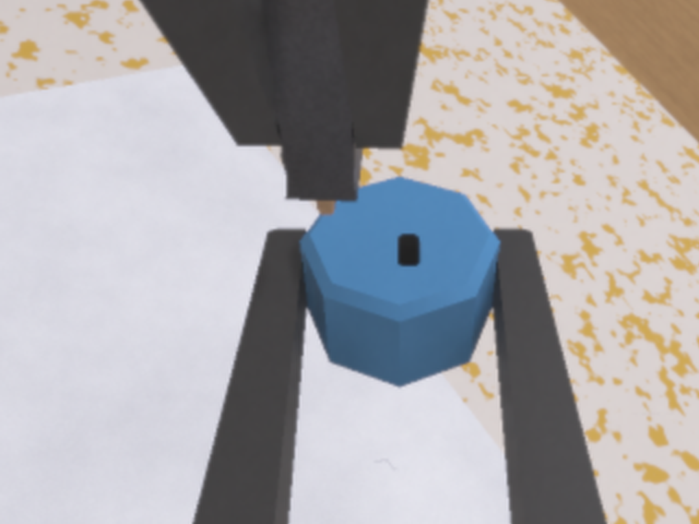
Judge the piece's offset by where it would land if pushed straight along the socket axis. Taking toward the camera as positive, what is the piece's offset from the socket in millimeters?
-1.3 mm

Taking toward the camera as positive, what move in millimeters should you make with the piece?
1.3 mm

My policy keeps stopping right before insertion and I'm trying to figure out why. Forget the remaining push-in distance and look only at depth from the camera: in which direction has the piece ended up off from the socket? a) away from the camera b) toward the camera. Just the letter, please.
a

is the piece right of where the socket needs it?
no

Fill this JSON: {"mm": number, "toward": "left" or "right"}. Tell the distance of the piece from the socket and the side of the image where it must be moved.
{"mm": 10.9, "toward": "right"}
